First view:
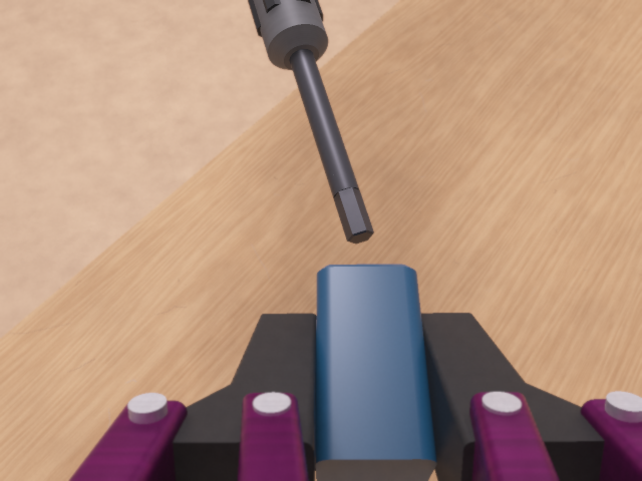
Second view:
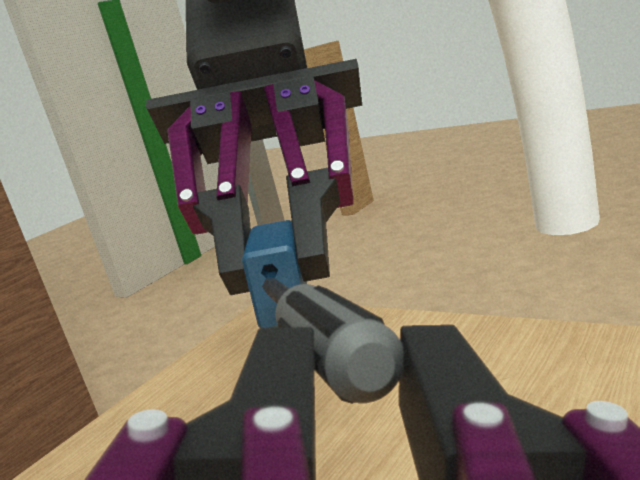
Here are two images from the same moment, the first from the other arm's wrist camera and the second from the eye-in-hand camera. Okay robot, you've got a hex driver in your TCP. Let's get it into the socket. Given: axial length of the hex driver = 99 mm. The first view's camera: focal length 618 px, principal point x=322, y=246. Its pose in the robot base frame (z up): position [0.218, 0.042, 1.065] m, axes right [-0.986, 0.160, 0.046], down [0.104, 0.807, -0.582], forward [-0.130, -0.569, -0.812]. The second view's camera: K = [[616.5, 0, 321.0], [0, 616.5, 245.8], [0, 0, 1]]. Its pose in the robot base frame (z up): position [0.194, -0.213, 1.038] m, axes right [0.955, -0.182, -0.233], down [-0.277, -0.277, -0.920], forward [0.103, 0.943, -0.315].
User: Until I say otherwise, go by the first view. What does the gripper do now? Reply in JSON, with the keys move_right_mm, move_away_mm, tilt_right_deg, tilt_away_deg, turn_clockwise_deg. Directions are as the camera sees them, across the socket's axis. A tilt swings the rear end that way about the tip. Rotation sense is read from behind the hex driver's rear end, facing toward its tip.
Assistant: {"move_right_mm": 0.7, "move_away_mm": -1.1, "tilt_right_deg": 14, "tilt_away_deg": 12, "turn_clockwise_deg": -10}
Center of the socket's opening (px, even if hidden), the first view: x=366, y=282
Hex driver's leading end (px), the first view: x=361, y=238
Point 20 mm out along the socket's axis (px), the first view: x=362, y=197
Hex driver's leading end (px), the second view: x=270, y=285
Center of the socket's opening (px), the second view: x=269, y=271
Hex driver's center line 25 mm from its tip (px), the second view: x=285, y=297
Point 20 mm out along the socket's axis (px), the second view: x=265, y=293
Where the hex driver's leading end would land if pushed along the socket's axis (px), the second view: x=272, y=274
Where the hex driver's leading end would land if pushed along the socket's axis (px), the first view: x=363, y=285

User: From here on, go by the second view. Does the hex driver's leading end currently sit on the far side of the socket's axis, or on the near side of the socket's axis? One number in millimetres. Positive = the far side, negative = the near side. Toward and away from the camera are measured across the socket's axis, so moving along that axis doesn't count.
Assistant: 1

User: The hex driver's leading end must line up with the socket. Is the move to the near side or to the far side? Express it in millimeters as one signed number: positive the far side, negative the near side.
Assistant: -1
